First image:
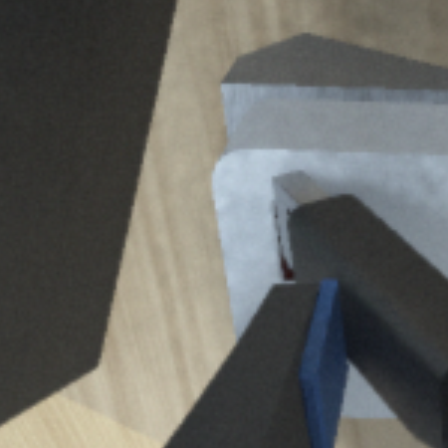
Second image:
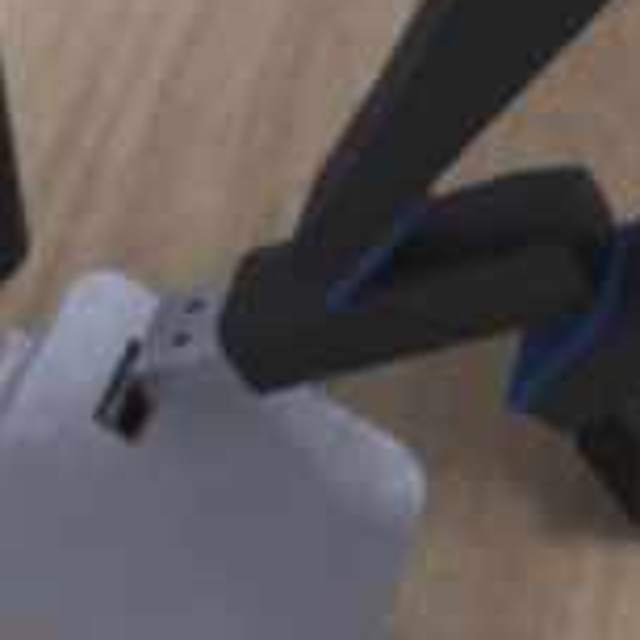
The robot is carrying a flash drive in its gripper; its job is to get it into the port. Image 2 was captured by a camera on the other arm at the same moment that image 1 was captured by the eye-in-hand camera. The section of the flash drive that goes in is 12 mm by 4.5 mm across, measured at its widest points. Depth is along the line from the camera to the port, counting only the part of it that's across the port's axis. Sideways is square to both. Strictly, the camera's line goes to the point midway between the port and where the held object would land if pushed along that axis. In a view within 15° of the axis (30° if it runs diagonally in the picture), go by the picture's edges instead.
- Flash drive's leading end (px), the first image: (292, 213)
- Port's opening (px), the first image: (296, 242)
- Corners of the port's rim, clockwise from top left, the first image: (273, 201), (310, 202), (317, 281), (282, 280)
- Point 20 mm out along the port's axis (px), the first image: (269, 322)
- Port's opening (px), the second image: (133, 389)
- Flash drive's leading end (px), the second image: (154, 350)
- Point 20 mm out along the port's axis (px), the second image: (220, 278)
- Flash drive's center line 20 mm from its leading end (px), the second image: (317, 305)
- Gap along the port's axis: 1 mm
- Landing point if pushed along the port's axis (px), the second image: (149, 357)
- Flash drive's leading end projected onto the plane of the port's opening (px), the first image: (293, 209)
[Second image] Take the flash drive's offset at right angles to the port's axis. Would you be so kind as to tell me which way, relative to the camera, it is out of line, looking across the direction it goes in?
Away from the camera
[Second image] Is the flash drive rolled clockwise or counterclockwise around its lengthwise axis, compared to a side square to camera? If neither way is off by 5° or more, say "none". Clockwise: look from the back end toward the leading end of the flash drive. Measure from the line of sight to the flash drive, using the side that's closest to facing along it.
Counterclockwise
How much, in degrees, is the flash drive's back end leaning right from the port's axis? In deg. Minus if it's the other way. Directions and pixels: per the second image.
30
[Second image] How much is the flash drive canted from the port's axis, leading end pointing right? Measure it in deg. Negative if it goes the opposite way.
-30
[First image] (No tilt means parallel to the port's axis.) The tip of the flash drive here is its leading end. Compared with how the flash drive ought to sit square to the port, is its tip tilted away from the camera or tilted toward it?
Away from the camera
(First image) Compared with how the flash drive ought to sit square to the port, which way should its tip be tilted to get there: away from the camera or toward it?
Toward it
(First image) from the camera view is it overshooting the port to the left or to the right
to the left
